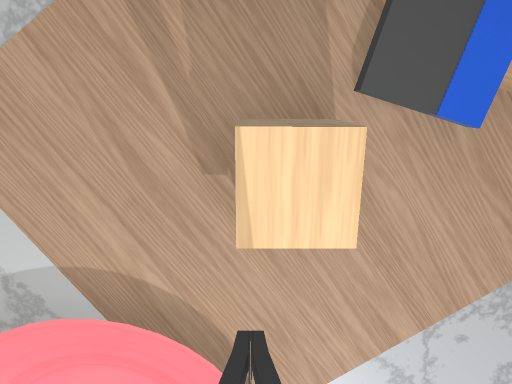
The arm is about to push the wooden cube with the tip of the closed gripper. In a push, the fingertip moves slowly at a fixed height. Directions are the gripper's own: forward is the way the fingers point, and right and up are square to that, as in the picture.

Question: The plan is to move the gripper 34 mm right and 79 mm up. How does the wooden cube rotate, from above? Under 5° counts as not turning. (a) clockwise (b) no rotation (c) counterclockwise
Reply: c
